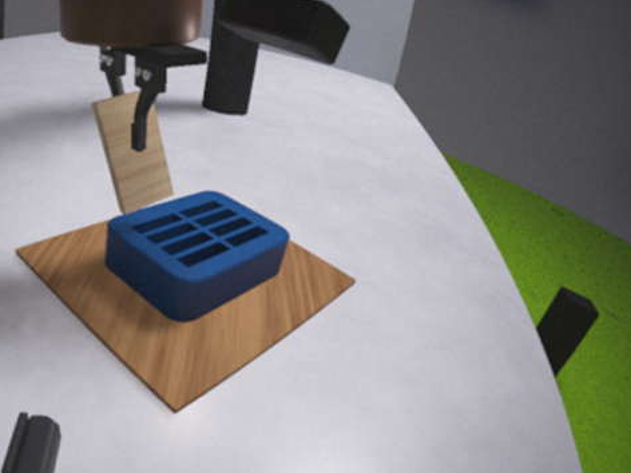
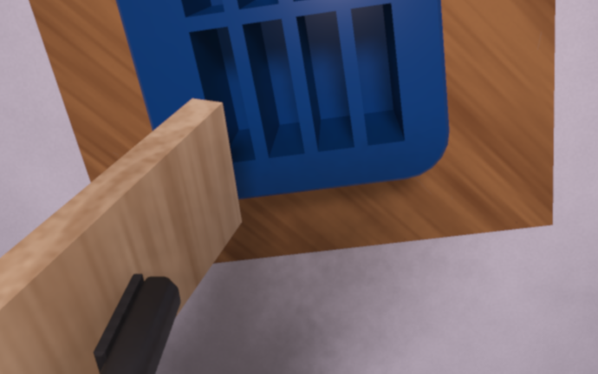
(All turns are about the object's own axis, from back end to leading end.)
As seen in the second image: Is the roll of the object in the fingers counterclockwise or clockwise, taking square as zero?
Counterclockwise
